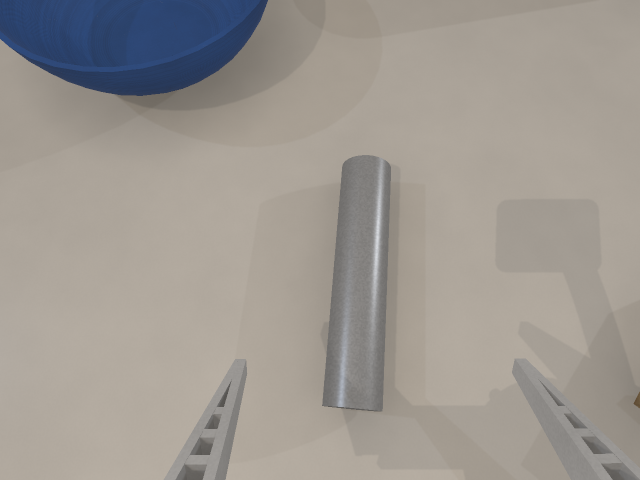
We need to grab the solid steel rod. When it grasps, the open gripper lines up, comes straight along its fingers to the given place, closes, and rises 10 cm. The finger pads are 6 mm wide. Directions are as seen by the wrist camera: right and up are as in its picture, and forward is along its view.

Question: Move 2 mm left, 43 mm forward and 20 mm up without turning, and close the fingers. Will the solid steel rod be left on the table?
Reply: Yes

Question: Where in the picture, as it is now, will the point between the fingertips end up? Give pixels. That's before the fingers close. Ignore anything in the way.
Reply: (361, 293)
